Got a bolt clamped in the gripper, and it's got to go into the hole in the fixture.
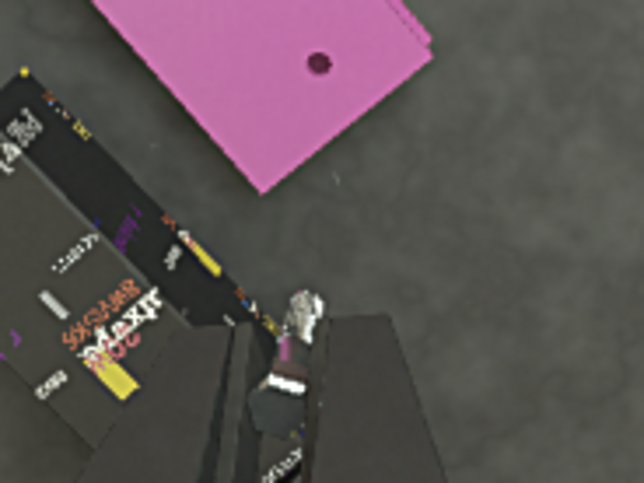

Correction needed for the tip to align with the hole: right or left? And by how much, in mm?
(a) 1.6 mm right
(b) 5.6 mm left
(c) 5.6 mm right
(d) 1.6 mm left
b

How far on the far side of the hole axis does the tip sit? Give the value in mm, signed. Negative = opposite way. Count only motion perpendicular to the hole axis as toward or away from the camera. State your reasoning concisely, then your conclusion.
Tip at (305, 307), hole at (318, 64)
Gap along the axis ≈ 75.2 mm
Pushed straight in, it lands at (343, 98)
Its miss has a component of 27.8 px away from the camera
Scale that way ≈ 5.54 px/mm
Offset = 27.8 / 5.54 = 5.0 mm
Answer: 5.0

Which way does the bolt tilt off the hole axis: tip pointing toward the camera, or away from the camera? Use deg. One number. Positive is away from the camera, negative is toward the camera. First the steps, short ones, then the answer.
If it were straight, the bolt would be seen about 28° from end-on
It's seen about 32° from end-on
Its tail end leans 32 - 28 = 4° away from the camera, so its tip points toward the camera
Answer: -4
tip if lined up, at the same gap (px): (266, 256)
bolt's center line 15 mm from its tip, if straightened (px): (292, 378)
